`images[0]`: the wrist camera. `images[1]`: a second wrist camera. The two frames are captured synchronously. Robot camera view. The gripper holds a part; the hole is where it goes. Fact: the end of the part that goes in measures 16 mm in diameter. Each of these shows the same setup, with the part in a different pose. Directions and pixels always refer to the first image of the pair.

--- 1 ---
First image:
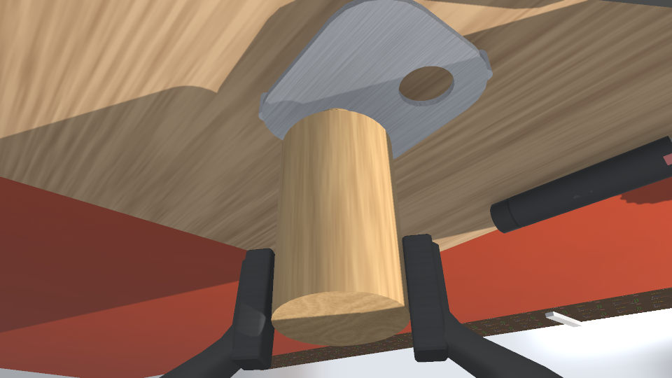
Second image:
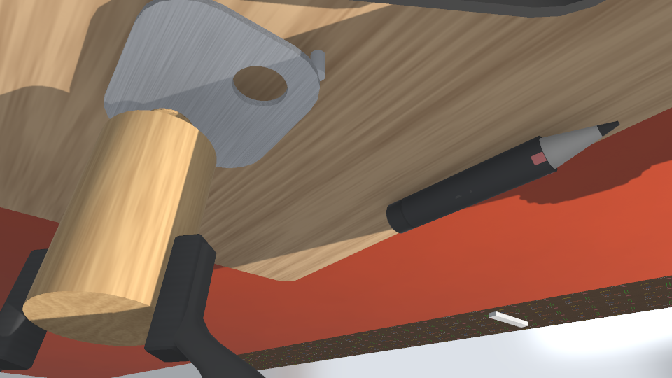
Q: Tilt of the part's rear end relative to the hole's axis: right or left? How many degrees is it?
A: Right, 1°

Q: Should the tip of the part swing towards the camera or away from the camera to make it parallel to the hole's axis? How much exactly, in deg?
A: Towards, 7°

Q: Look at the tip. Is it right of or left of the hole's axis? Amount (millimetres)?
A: Left, 30 mm

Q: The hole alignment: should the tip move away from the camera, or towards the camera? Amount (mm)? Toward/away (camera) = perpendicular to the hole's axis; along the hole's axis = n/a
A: Towards, 2 mm
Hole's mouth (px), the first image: (426, 87)
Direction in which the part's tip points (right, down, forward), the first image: [-0.02, -0.77, 0.63]
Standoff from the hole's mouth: 10 mm

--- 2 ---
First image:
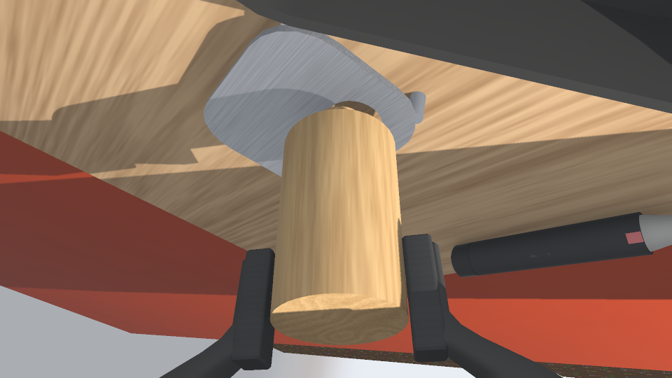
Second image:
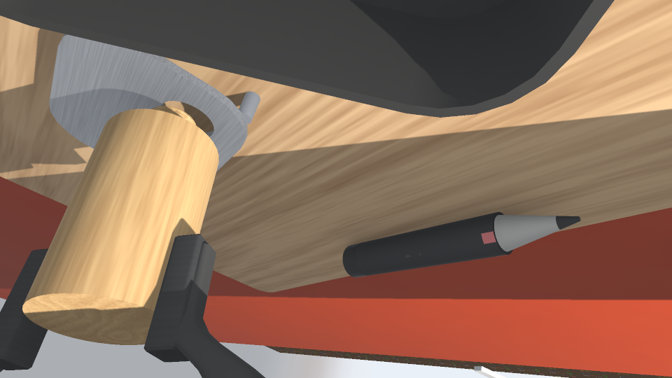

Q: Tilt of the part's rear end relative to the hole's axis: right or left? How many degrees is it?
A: Right, 11°

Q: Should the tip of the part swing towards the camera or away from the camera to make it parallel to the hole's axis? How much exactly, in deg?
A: Towards, 8°

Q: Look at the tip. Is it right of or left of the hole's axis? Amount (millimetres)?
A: Left, 4 mm

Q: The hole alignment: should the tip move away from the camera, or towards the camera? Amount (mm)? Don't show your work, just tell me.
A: Towards, 1 mm
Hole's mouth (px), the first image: (354, 120)
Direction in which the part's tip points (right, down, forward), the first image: [0.01, -0.79, 0.62]
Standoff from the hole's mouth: 2 mm
